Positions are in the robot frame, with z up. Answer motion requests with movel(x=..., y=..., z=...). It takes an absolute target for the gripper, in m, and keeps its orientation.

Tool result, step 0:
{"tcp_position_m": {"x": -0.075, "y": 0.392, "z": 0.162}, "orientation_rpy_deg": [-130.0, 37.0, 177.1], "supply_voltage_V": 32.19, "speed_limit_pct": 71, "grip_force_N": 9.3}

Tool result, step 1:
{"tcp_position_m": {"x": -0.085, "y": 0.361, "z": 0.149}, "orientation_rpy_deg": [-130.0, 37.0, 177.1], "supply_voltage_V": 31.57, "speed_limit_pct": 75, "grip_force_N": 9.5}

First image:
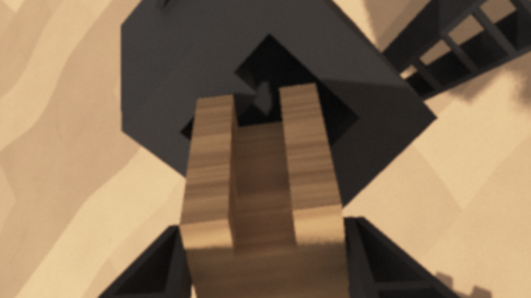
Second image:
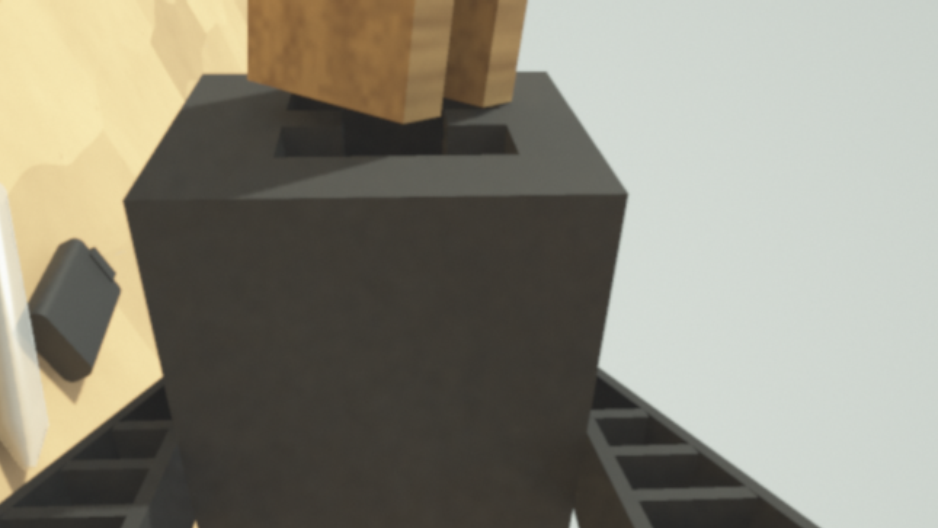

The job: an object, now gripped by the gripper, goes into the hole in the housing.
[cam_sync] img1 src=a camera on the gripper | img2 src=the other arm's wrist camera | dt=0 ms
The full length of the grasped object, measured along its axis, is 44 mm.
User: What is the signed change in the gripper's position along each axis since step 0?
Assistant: {"x": -0.010, "y": -0.031, "z": -0.013}
